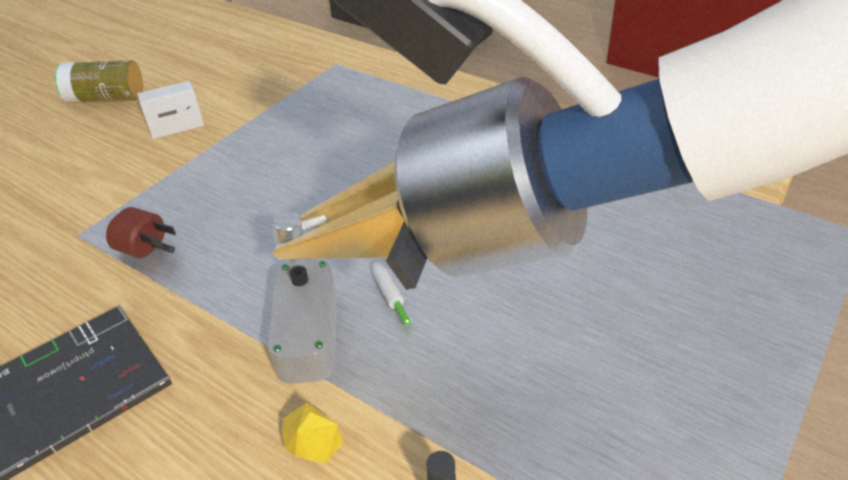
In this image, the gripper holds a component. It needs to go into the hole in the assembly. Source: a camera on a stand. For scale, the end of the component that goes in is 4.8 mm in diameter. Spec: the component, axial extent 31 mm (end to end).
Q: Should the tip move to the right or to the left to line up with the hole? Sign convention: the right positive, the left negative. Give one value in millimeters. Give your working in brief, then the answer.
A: Tip at (291, 260), hole at (298, 271)
Gap along the axis ≈ 8.7 mm
Pushed straight in, it lands at (294, 271)
Its miss has a component of 3.9 px to the left
Scale that way ≈ 1.78 px/mm
Offset = 3.9 / 1.78 = 2.2 mm
=> 2.2

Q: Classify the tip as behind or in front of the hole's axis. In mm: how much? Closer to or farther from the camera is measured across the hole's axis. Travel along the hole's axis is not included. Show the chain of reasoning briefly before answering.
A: Tip at (291, 260), hole at (298, 271)
Gap along the axis ≈ 8.7 mm
Pushed straight in, it lands at (294, 271)
Its miss has a component of 1.1 px away from the viewer
Scale that way ≈ 1.19 px/mm
Offset = 1.1 / 1.19 = 0.9 mm
=> behind, 0.9 mm

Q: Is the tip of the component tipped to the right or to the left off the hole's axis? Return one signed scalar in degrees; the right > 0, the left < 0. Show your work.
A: Tip at (291, 260)
30 mm back along its center line: (287, 221)
If it were straight, that would be at (281, 220)
The difference has a component of 4.8 px to the right
At about 1.9 px/mm, that's 4.8 / 1.9 = 2.5 mm
Its top leans asin(2.5 / 30) = 5° that way, so its tip points to the left
=> -5

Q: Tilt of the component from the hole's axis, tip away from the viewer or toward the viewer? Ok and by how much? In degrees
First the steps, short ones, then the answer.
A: If it were straight, the component would be seen about 48° from end-on
It's seen about 44° from end-on
Its top leans 48 - 44 = 4° toward the viewer, so its tip points away from the viewer
=> away, 4°

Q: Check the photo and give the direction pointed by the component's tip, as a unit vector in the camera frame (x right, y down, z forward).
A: [-0.06, 0.71, 0.70]

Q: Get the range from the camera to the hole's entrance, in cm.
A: 41.6 cm

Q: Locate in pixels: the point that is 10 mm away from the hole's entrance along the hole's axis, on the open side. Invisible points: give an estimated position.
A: (295, 258)
